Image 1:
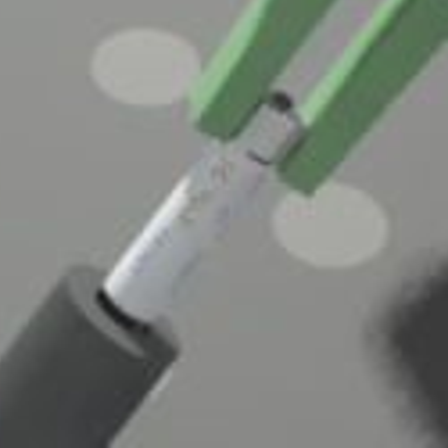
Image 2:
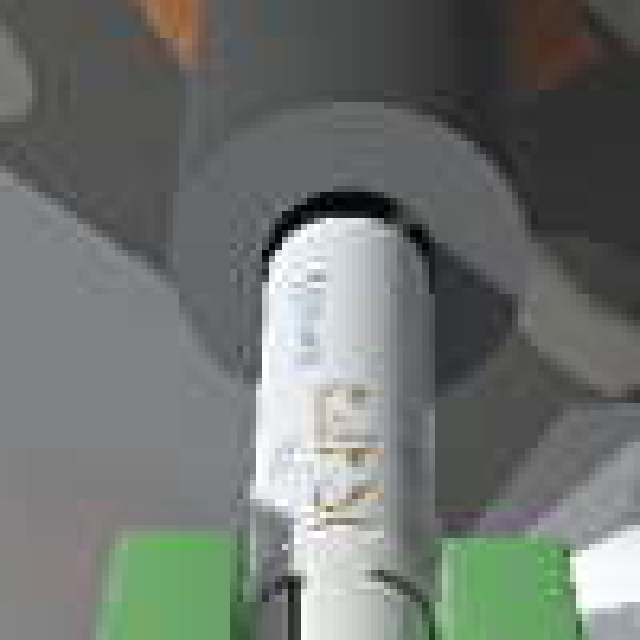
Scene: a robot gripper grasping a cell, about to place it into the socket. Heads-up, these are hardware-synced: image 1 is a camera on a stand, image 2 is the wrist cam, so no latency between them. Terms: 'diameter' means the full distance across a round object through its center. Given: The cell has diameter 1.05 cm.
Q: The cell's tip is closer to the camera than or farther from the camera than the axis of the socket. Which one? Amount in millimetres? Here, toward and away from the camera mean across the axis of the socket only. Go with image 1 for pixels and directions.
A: 0.0 mm
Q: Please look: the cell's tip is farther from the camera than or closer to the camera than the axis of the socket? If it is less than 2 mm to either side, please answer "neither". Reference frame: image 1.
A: neither
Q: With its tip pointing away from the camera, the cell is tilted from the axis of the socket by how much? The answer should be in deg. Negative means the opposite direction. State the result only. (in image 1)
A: 0
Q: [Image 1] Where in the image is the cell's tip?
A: [130, 302]
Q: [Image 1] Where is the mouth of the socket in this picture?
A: [122, 312]
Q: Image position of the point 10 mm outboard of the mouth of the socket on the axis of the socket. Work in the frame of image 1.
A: [156, 268]
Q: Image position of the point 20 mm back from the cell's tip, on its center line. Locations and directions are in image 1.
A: [198, 213]
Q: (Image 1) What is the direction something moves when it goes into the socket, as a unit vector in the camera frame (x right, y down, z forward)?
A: [-0.57, 0.79, 0.24]
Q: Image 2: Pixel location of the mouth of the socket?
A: [349, 265]
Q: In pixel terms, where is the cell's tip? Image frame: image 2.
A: [348, 284]
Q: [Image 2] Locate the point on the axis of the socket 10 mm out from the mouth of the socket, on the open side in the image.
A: [348, 352]
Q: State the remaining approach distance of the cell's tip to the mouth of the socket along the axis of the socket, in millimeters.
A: 2.2 mm
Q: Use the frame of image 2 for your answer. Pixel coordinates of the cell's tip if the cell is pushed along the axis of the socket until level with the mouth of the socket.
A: [348, 265]
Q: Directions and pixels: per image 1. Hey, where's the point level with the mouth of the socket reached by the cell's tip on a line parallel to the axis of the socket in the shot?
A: [122, 312]
